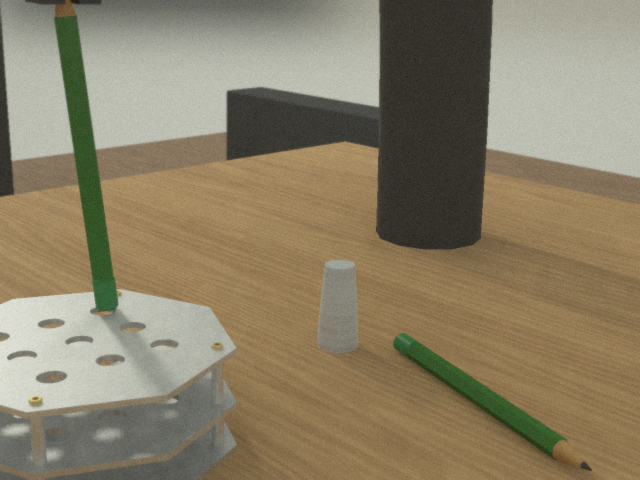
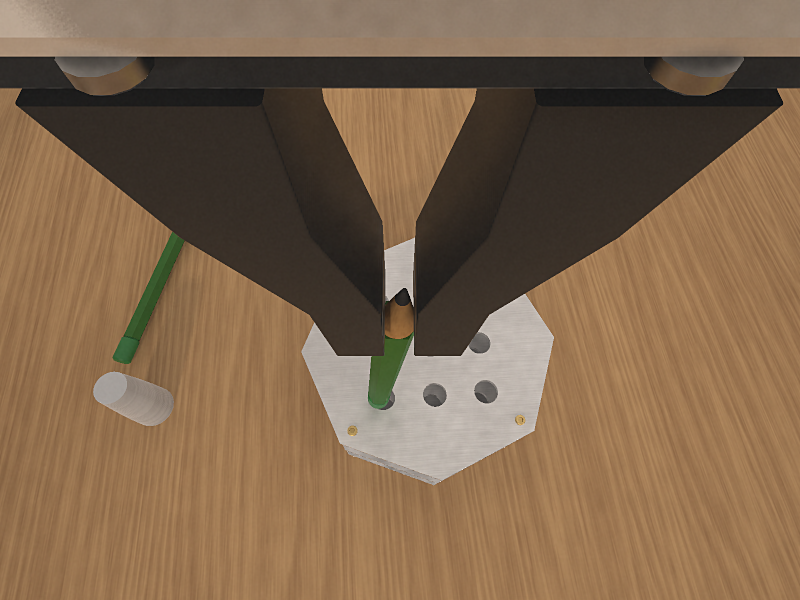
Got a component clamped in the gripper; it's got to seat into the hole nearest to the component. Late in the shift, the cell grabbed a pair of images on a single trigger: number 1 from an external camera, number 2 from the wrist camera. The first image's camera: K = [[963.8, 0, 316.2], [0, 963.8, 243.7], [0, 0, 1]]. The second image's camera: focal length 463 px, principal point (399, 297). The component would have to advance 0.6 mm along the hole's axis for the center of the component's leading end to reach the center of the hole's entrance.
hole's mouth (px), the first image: (103, 310)
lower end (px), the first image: (107, 308)
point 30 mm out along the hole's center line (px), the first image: (99, 245)
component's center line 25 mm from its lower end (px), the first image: (99, 254)
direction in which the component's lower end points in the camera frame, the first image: [0.08, 0.96, 0.26]
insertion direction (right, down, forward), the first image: [-0.02, 0.96, 0.29]
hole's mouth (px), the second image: (383, 398)
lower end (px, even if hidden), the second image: (378, 398)
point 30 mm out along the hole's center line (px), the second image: (381, 382)
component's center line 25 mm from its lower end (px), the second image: (380, 390)
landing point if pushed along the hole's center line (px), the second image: (378, 398)
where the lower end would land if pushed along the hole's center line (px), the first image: (107, 309)
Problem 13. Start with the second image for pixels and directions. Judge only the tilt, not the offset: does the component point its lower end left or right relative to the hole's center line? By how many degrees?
left, 4 degrees
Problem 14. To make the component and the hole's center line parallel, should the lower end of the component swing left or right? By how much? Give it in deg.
right, 4 degrees
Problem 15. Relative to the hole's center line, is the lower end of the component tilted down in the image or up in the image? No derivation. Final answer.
up
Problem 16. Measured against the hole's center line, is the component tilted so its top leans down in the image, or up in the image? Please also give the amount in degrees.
down, 5 degrees
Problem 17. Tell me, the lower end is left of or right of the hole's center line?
left
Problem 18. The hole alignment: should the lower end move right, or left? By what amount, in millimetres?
right, 2 mm
